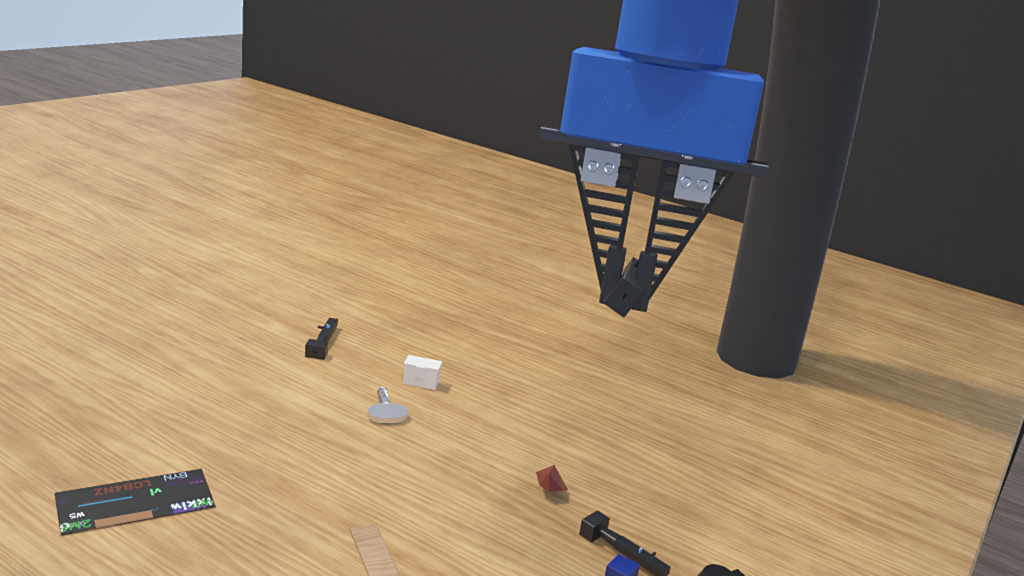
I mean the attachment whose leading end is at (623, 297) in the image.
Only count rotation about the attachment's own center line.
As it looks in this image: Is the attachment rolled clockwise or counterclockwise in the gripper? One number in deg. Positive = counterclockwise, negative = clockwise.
-25.6
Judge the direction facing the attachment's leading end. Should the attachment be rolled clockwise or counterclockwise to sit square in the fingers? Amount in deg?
Counterclockwise, 25.6 deg
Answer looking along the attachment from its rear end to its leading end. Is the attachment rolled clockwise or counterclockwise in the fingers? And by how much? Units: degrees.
Counterclockwise, 25.6 deg
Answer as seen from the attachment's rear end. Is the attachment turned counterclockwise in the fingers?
Yes
